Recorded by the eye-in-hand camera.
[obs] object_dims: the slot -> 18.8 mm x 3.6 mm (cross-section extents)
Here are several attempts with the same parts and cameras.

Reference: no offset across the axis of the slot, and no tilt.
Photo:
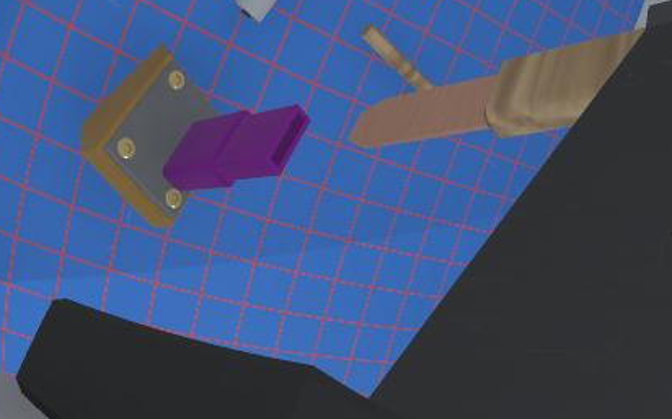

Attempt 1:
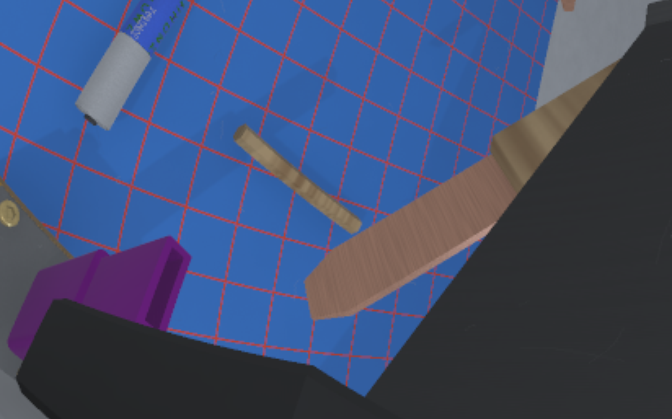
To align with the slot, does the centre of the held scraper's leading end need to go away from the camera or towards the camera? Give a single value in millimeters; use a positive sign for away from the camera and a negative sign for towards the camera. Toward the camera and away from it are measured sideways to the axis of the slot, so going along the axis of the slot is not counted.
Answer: -9.8

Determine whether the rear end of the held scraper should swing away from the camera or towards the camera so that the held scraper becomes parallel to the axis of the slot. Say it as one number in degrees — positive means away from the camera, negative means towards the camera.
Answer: -17

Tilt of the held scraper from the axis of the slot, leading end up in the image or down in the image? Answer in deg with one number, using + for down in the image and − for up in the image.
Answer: 13

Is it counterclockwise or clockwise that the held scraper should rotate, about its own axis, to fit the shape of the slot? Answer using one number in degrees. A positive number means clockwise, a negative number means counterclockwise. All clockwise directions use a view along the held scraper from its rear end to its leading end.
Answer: 2
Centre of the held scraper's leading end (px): (308, 300)

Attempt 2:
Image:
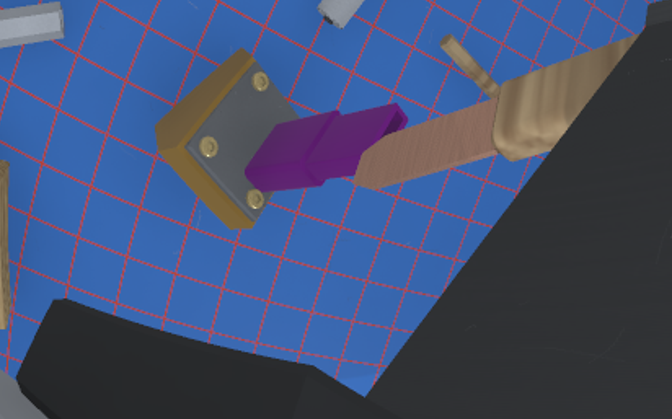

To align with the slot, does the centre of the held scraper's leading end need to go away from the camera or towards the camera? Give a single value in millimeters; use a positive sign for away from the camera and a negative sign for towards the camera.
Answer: 20.5

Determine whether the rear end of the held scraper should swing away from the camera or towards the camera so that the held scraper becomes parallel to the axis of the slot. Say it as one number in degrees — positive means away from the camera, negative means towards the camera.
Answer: -5

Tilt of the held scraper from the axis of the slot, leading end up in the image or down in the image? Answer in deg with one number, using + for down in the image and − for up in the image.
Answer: 6

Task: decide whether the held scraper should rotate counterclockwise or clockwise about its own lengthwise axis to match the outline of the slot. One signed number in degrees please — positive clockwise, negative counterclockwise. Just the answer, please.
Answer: 7
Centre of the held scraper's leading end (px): (358, 168)

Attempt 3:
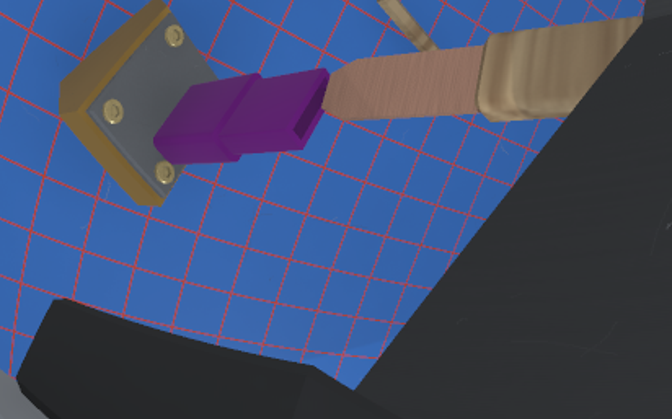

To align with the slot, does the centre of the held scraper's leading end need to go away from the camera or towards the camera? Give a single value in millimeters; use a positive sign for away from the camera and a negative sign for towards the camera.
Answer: -4.7

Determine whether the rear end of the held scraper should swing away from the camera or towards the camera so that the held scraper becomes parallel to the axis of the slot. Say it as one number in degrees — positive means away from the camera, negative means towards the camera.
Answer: -3

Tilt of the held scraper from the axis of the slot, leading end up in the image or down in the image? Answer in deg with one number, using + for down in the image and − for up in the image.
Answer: -3

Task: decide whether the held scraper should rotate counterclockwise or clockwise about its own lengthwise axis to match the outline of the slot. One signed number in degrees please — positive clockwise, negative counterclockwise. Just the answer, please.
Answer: 17
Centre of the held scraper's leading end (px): (326, 91)

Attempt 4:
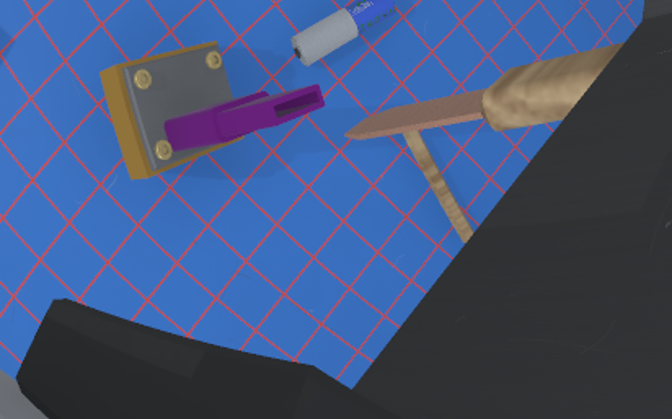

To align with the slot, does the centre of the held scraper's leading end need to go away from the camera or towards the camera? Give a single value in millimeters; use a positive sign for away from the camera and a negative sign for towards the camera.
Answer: 3.5

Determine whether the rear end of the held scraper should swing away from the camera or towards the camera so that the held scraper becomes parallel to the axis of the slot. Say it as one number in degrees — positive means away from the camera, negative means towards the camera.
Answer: 0

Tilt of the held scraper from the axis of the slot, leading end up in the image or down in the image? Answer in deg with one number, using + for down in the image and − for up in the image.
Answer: 0

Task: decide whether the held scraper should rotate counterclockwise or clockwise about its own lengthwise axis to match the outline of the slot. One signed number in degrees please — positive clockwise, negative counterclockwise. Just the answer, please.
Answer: 8
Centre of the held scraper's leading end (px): (355, 127)

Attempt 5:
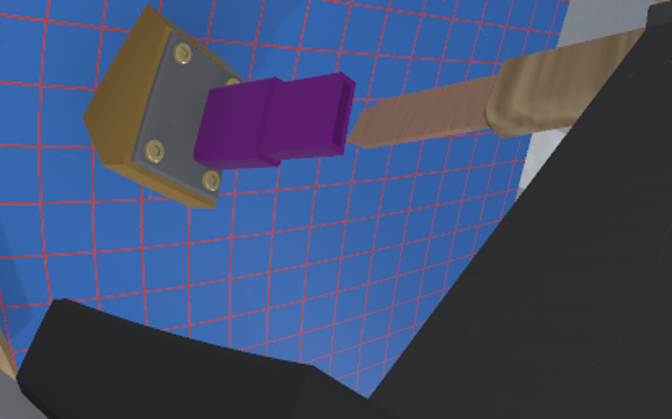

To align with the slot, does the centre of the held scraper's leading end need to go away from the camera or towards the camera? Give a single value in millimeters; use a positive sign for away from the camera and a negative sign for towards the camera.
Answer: 4.1

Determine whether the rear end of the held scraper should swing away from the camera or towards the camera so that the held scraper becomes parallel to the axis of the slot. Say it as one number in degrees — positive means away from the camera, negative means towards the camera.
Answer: 4

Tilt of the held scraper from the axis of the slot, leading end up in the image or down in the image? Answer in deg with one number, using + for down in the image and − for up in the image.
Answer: 3

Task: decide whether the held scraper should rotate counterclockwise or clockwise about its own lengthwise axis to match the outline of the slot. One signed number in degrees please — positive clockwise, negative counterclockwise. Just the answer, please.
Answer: -21
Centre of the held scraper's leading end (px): (355, 126)

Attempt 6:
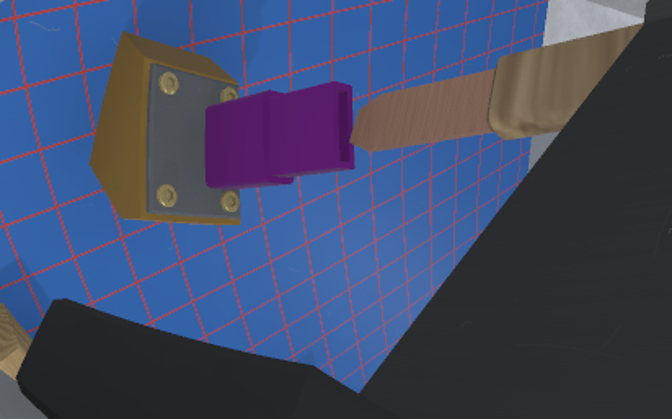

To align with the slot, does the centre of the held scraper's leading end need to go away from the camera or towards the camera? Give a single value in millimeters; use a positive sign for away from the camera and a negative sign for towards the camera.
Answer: -4.0

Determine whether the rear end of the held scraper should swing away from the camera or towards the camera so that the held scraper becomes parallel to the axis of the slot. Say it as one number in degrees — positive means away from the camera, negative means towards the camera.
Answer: 0

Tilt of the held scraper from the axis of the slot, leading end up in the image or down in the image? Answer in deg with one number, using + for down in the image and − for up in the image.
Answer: 0

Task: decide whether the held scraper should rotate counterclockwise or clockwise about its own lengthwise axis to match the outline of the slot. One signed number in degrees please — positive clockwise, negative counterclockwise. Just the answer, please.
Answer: -24
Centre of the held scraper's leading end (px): (354, 126)

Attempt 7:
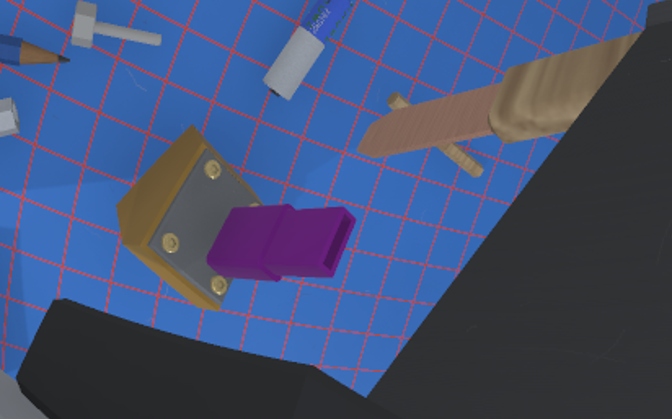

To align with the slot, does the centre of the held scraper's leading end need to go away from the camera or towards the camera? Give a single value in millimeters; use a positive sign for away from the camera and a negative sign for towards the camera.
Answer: 10.5

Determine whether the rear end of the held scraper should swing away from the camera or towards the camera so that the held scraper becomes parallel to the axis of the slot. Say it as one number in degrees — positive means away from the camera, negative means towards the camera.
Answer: 2

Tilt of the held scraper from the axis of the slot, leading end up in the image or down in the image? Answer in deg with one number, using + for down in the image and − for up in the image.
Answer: 2

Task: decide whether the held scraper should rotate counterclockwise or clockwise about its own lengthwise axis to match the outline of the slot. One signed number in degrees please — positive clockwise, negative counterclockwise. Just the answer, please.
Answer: -2
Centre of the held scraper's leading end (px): (364, 137)
